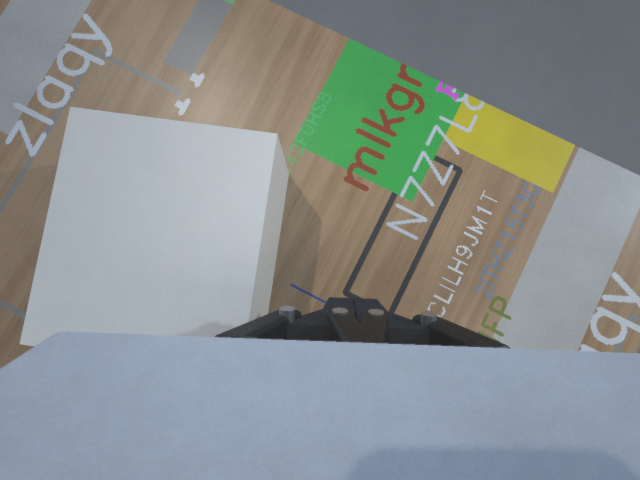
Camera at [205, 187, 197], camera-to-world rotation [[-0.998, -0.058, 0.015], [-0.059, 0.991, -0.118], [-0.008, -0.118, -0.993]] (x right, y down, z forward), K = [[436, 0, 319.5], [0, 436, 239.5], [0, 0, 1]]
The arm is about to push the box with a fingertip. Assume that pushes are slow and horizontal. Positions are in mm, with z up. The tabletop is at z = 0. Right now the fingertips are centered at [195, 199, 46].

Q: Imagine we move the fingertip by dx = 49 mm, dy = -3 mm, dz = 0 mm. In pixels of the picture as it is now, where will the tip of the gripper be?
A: [210, 311]

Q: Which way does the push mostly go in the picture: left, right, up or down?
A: left

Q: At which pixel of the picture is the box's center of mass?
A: [177, 244]

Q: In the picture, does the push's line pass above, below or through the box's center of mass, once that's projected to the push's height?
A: Below it

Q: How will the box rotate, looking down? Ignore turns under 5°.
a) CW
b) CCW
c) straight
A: a

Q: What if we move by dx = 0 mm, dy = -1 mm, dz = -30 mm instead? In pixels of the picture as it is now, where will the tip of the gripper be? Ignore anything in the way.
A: [346, 321]

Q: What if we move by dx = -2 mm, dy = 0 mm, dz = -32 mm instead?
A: [350, 323]

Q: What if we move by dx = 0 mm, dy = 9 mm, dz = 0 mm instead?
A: [350, 356]

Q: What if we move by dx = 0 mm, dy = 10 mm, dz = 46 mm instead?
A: [361, 389]

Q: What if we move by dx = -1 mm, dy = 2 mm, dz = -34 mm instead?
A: [347, 327]

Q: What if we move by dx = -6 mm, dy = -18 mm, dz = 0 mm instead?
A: [372, 278]

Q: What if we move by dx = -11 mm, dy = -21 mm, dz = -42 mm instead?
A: [371, 275]

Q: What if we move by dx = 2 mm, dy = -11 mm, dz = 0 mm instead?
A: [348, 297]
